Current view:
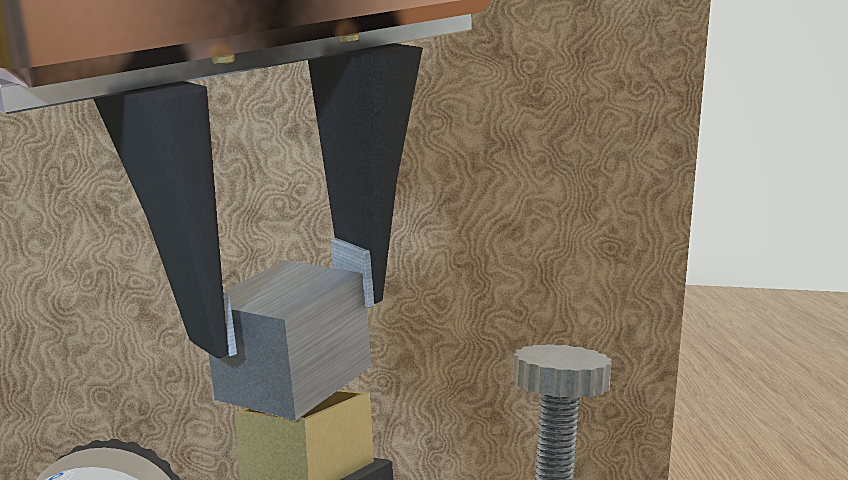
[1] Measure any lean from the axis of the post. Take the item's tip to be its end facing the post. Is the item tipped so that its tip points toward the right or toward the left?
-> Its tip points toward the right.

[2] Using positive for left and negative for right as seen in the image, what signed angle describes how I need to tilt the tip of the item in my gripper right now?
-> 2°

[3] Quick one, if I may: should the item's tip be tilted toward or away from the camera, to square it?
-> Toward

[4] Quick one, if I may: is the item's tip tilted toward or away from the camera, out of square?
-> Away

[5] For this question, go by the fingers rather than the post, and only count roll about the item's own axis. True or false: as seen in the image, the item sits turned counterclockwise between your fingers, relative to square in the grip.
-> True

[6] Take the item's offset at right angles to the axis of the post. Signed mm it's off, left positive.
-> 2 mm

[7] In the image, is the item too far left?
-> Yes

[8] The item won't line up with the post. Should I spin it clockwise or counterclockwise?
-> Spin it 2° counterclockwise.

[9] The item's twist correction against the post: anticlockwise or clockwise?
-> The twist correction is anticlockwise.

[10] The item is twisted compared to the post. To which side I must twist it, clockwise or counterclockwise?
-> Counterclockwise
